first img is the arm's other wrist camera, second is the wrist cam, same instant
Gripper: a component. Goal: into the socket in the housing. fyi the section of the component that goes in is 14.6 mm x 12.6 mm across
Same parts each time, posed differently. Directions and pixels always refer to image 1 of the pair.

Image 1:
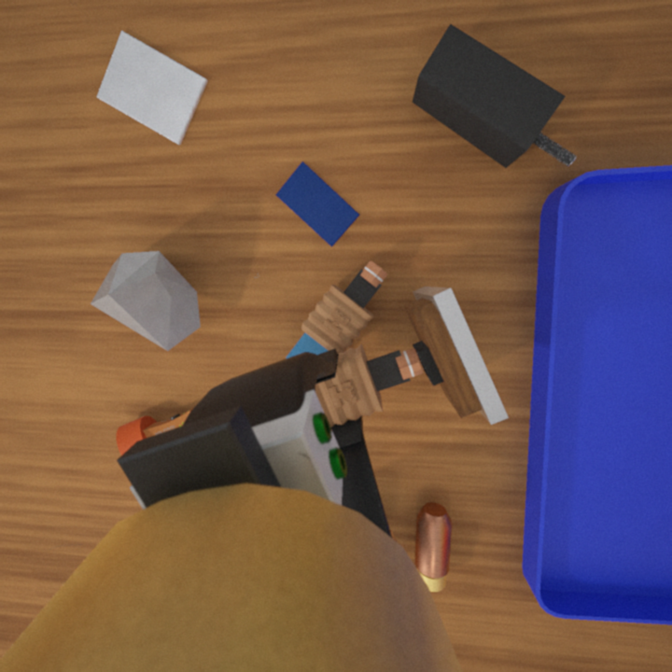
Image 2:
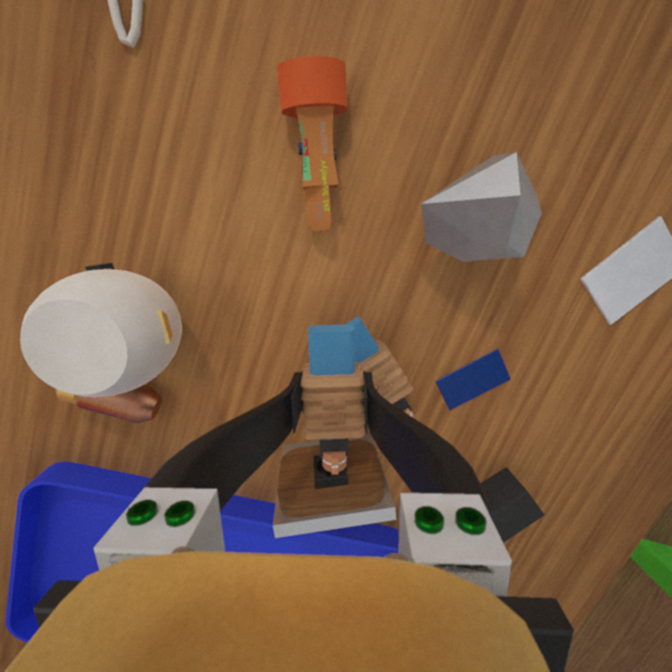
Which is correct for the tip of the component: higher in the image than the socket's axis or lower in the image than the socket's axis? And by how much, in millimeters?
2 mm higher
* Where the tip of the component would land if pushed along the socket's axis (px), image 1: (420, 359)

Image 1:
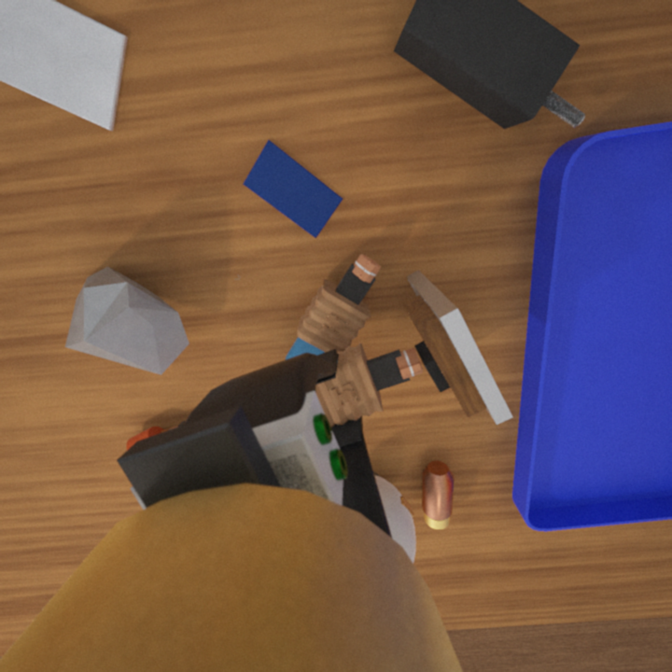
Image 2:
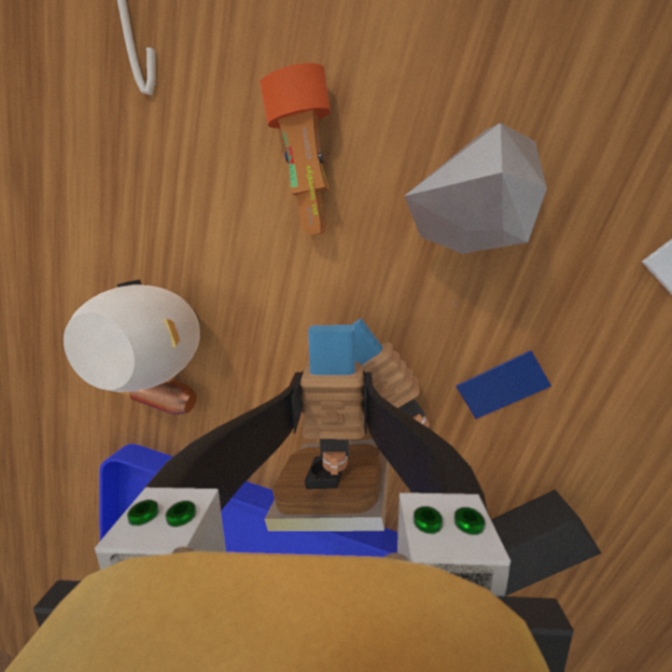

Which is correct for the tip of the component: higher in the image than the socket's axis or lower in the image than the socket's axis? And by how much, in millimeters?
5 mm higher
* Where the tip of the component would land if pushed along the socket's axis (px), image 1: (420, 358)

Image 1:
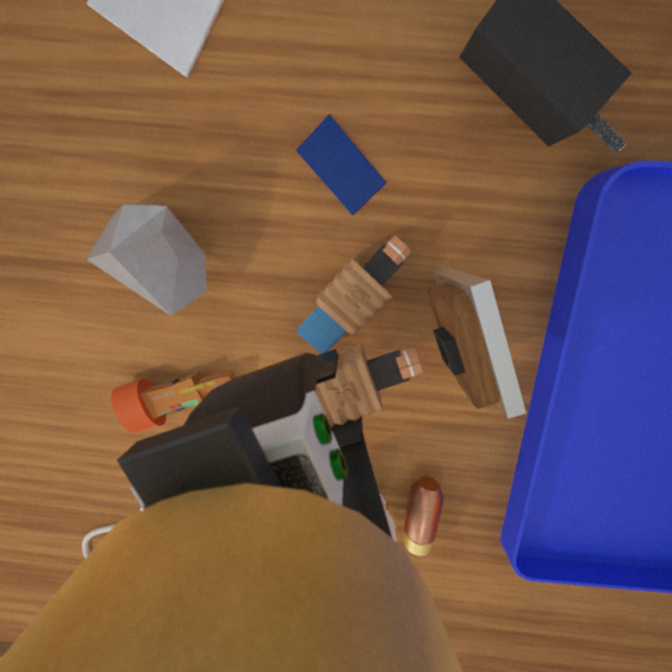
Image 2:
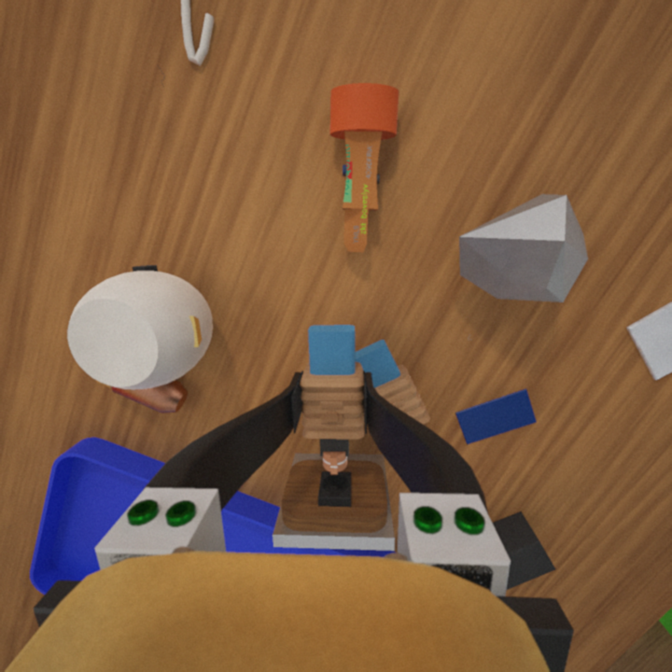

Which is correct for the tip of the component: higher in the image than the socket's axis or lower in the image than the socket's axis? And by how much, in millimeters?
0 mm
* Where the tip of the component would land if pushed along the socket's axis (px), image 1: (442, 351)

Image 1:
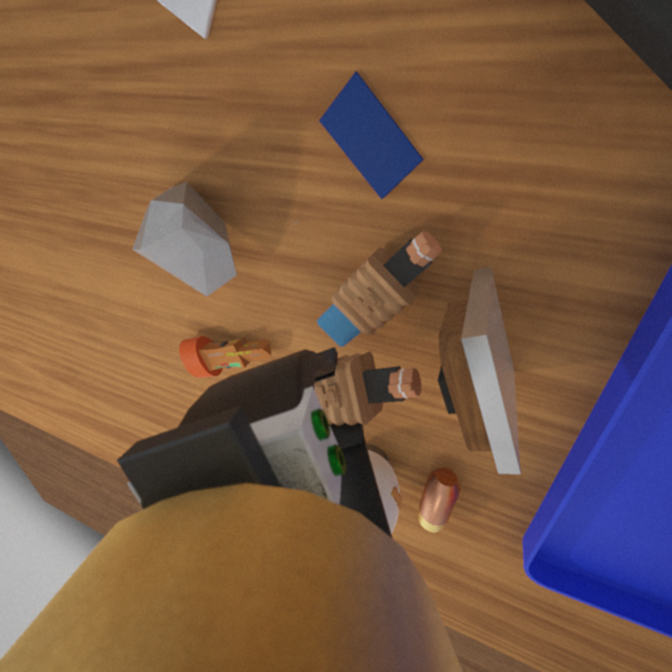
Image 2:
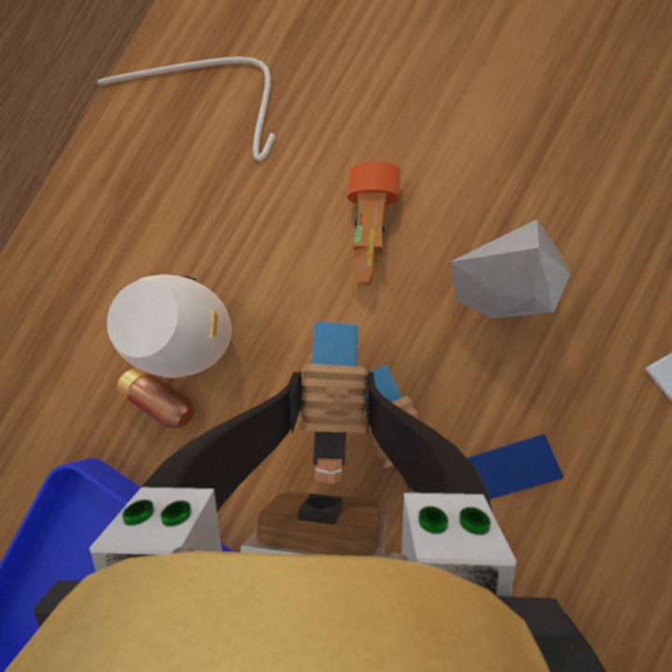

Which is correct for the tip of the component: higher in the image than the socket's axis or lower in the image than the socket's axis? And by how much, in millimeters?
1 mm higher
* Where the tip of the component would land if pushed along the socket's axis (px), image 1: (443, 379)

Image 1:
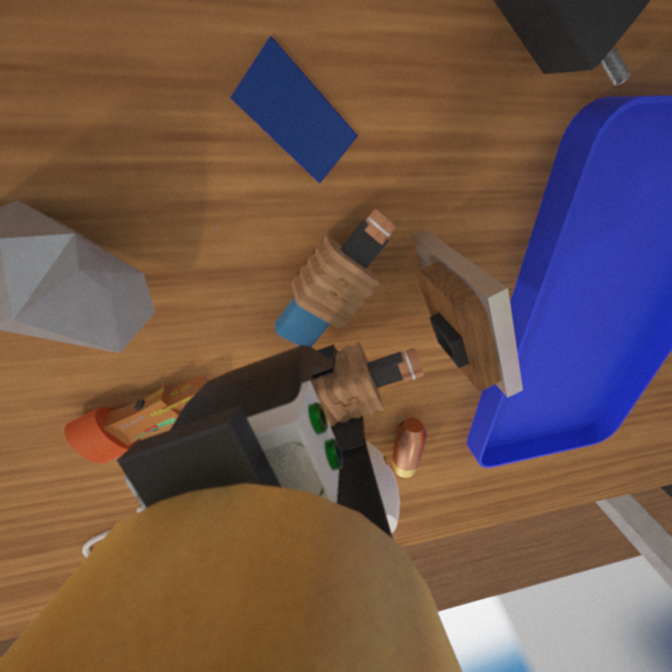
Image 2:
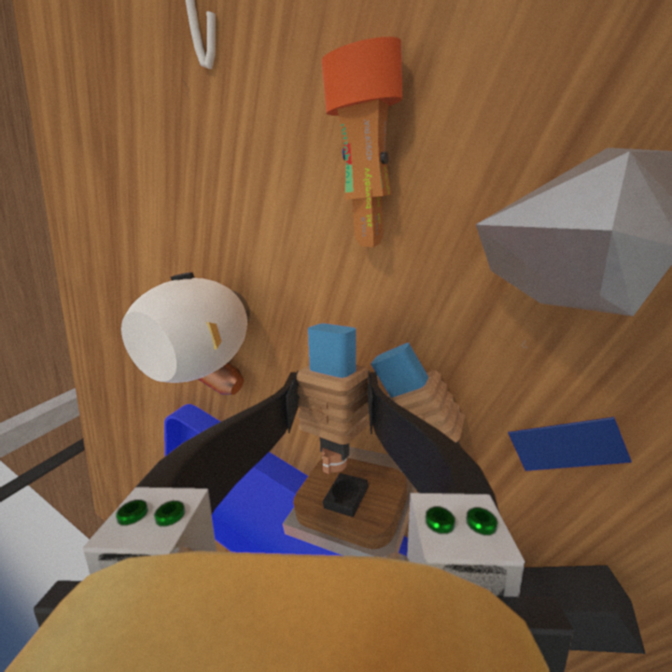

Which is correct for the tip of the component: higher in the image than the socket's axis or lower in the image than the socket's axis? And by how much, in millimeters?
2 mm lower
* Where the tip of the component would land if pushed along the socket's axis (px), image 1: (443, 347)

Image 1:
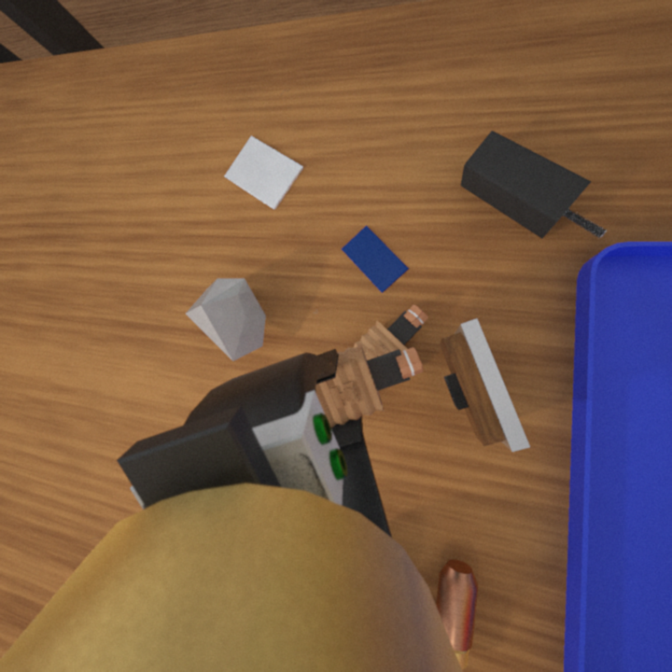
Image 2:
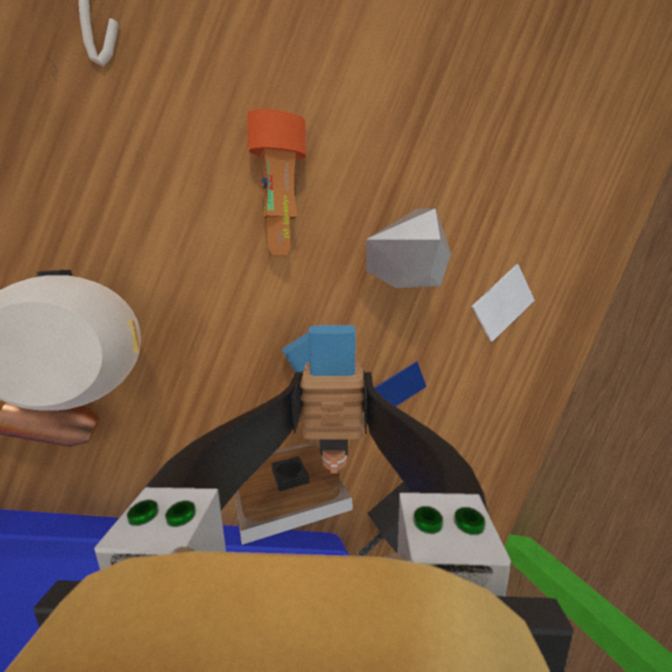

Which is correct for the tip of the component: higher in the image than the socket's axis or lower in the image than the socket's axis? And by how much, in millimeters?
20 mm higher
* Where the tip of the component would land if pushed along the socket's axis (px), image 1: (437, 353)
